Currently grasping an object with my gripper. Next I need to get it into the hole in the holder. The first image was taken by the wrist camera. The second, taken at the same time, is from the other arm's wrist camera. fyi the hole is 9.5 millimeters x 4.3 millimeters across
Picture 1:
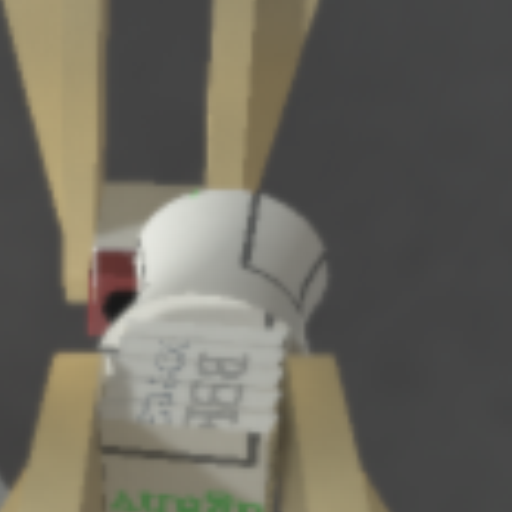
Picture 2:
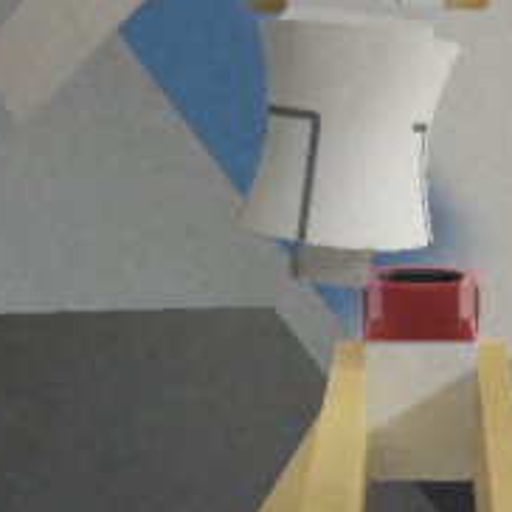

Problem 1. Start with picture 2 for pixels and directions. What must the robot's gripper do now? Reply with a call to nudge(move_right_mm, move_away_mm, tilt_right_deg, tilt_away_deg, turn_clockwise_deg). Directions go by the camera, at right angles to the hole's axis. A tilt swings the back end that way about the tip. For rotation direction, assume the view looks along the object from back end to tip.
nudge(10.3, 10.0, -8, -3, 2)
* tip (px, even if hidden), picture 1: [236, 240]
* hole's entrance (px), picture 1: [147, 308]
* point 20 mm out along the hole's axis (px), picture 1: [139, 409]
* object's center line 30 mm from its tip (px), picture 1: [198, 411]
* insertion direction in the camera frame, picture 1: [0.00, -0.49, 0.87]
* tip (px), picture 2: [328, 281]
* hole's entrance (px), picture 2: [421, 275]
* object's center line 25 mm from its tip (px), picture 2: [358, 38]
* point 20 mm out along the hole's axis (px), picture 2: [421, 106]
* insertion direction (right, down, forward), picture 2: [-0.01, 0.94, 0.35]
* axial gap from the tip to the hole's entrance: 0.28 cm
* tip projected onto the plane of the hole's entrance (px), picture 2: [329, 306]
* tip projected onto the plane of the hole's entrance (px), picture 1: [236, 228]

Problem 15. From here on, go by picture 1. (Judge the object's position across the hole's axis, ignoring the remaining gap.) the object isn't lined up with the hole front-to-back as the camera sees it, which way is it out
forward, toward the camera

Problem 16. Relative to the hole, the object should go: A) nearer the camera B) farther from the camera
B
